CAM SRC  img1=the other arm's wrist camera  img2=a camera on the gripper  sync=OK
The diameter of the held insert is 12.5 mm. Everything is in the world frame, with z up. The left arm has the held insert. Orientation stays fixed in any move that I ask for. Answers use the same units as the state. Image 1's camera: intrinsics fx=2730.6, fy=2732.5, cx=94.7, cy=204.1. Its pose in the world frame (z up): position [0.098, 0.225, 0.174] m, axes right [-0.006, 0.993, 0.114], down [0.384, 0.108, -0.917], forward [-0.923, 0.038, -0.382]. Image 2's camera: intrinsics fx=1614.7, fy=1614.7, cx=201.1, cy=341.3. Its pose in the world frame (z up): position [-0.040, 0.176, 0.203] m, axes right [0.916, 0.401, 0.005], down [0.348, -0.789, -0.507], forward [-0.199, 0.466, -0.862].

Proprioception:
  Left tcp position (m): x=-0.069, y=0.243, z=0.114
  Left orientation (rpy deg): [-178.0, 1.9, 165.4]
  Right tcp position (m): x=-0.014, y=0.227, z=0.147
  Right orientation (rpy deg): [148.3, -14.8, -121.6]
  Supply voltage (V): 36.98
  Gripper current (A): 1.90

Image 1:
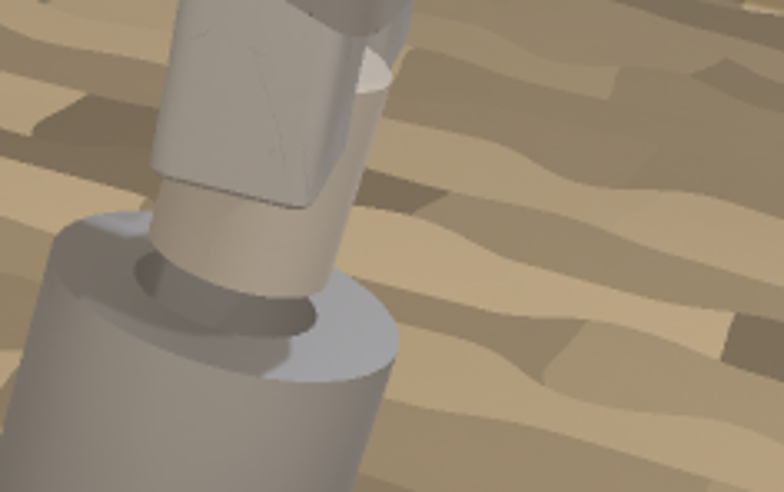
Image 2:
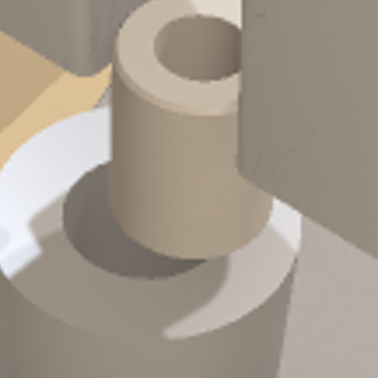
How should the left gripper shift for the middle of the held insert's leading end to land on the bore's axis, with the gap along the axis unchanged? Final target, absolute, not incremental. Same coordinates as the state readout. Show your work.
Now at x=-0.069, y=0.243, z=0.114
Move by x=-0.004, y=0.000, z=0.000
x: -0.069 - 0.004 = -0.073
y: 0.243 + 0.000 = 0.243
z: 0.114 + 0.000 = 0.114
Final answer: x=-0.073, y=0.243, z=0.114
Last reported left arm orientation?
[-178.0, 1.9, 165.4]
